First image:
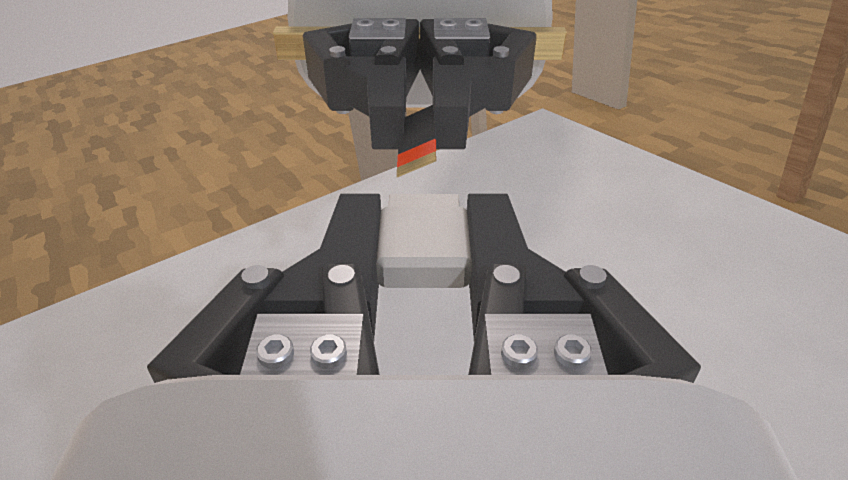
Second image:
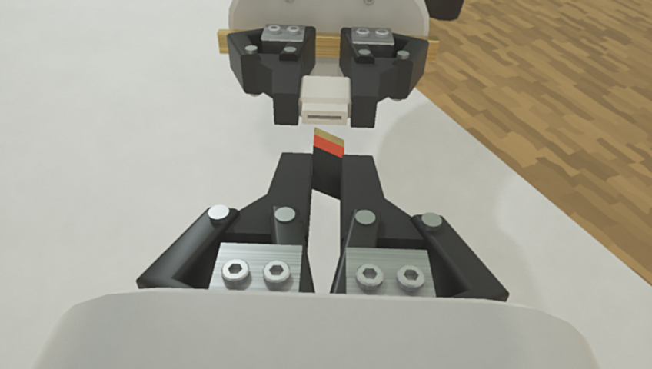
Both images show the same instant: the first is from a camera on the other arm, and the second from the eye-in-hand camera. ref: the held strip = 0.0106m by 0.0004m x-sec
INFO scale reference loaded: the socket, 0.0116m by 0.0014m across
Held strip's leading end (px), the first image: [416, 169]
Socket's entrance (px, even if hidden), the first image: [424, 203]
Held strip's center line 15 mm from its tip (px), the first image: [416, 137]
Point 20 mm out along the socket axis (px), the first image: [424, 156]
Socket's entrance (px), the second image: [324, 117]
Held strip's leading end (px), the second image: [329, 134]
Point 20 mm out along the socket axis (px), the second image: [322, 152]
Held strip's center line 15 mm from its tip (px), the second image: [328, 162]
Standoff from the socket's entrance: 12 mm
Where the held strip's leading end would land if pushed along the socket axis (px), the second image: [330, 114]
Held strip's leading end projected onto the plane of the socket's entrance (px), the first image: [415, 198]
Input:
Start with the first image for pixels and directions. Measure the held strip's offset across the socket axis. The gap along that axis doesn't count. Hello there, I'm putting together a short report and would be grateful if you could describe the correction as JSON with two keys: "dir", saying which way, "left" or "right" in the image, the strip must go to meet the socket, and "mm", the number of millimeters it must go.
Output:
{"dir": "right", "mm": 2}
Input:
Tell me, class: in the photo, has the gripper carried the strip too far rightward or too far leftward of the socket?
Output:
It has carried it too far leftward.
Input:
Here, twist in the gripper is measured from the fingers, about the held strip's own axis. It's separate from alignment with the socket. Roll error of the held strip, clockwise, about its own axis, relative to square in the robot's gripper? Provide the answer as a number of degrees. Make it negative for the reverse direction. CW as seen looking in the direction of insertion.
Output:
26.2
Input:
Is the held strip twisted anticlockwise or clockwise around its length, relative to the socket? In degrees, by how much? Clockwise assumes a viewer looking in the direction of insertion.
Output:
26.2° clockwise
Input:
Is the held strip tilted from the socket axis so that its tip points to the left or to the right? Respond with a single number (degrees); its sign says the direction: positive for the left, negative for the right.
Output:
0.0
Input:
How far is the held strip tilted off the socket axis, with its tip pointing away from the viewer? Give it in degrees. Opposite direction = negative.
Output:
-0.9
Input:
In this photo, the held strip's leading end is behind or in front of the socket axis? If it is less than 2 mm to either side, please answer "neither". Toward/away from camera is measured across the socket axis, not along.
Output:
neither
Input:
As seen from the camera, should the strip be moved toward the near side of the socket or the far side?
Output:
far
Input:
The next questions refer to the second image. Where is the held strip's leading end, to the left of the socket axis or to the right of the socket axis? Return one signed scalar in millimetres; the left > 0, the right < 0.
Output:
-2
